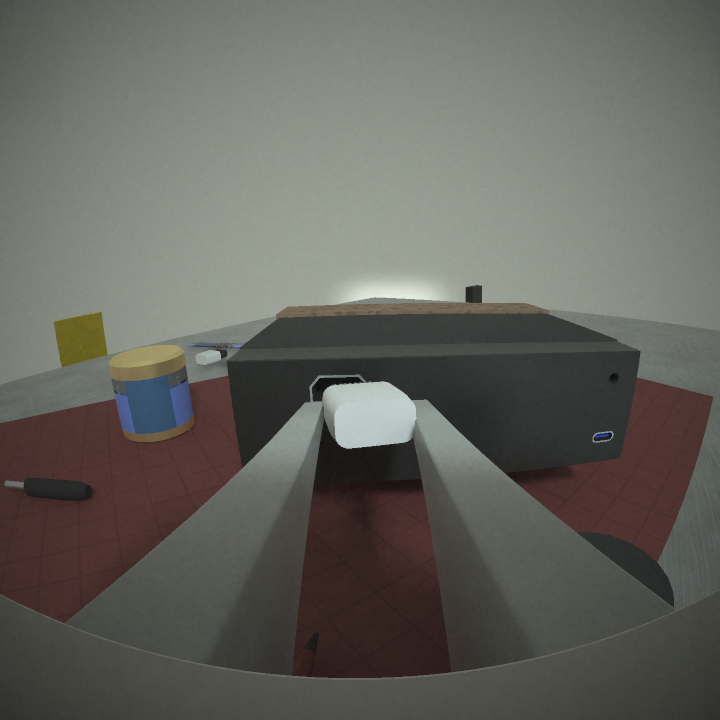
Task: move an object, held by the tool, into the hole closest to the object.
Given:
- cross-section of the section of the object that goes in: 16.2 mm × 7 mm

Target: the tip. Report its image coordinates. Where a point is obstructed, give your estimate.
[352, 395]
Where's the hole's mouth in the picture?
[339, 389]
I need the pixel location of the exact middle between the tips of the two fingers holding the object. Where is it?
[366, 408]
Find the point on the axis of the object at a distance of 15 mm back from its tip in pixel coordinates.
[363, 407]
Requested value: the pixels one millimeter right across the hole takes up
3.3
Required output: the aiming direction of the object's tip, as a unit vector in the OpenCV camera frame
[-0.19, -0.11, 0.98]
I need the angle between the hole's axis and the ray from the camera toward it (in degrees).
20°
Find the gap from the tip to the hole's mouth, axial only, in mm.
9.2 mm
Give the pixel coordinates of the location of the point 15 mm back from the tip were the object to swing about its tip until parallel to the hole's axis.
[351, 416]
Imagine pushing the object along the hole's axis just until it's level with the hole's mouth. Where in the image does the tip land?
[353, 384]
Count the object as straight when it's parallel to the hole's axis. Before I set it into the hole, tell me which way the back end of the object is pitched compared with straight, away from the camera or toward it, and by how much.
Toward the camera by 10°
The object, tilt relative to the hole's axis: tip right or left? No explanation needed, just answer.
left
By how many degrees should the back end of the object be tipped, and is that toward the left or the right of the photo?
10°, toward the left.
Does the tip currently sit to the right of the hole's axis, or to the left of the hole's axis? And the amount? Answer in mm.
right, 3.9 mm
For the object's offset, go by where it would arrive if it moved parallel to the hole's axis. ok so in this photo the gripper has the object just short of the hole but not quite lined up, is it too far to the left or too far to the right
too far to the right
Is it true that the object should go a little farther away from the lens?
Yes
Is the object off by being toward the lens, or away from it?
Toward the lens, 2.0 mm.
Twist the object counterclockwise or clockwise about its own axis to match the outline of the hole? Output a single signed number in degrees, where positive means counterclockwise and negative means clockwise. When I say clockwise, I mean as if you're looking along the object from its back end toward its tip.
0
